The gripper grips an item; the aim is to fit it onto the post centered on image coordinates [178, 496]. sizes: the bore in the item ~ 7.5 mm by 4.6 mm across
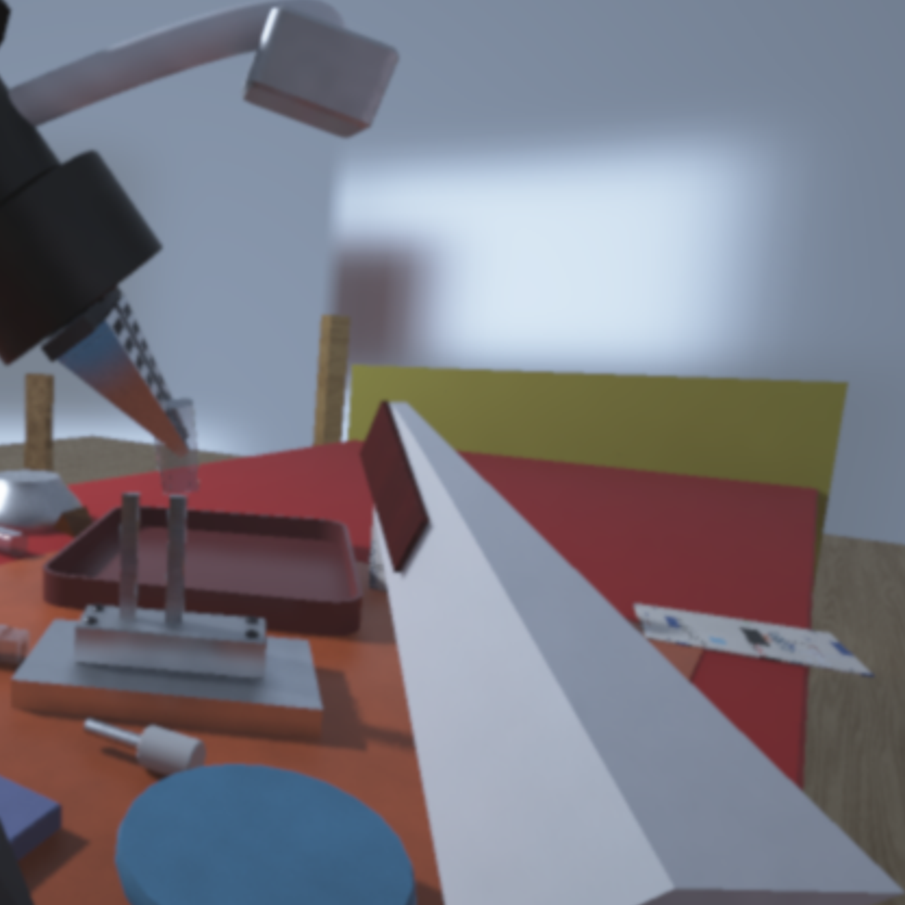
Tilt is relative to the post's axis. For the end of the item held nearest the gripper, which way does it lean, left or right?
left
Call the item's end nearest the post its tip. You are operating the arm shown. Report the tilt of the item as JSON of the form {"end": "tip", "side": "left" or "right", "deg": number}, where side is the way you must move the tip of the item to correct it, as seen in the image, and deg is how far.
{"end": "tip", "side": "left", "deg": 8}
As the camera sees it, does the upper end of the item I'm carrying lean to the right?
No
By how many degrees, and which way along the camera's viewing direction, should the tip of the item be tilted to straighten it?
9° toward the camera
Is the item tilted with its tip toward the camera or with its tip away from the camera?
It's tilted 9° with its tip away from the camera.
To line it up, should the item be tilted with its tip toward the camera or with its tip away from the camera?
Tilt it 9° with its tip toward the camera.
